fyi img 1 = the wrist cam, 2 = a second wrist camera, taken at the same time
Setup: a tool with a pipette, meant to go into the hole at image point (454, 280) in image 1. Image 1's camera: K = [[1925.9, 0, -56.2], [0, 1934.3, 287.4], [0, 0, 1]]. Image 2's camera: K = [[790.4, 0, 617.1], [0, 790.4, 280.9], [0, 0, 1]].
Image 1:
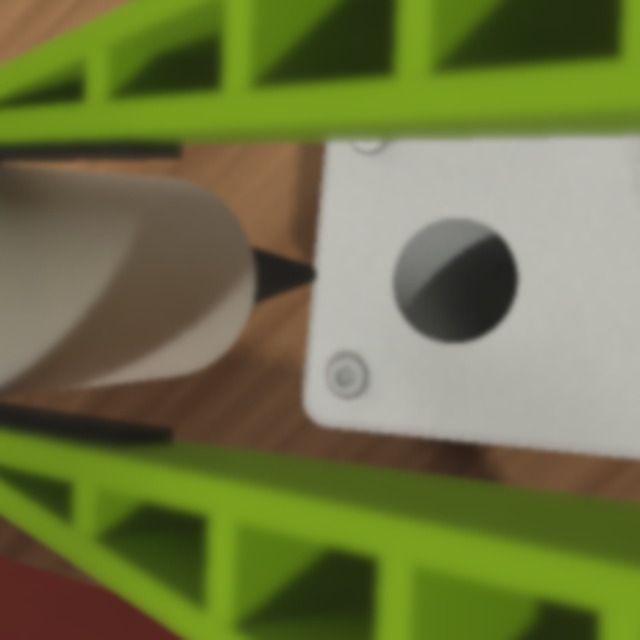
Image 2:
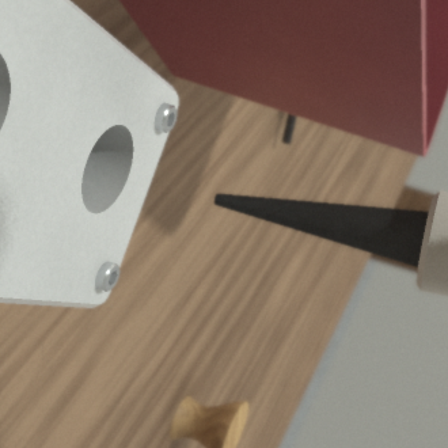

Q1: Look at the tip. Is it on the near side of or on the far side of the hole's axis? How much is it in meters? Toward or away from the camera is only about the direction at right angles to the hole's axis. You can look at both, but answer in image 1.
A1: 0.0114 m to the far side
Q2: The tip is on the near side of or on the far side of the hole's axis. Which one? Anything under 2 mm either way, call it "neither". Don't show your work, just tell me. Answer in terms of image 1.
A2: far side
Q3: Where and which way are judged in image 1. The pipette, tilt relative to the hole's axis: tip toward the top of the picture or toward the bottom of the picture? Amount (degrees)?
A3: 6 degrees up
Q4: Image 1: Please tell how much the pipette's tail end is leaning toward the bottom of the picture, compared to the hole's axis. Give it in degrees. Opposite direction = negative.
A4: 6
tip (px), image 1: (308, 274)
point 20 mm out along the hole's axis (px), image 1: (396, 260)
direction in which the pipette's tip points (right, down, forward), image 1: [0.53, -0.01, 0.85]
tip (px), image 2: (216, 199)
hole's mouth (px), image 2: (108, 169)
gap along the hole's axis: 0.0112 m
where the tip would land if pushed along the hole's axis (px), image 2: (144, 177)
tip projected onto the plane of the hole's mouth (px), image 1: (344, 285)
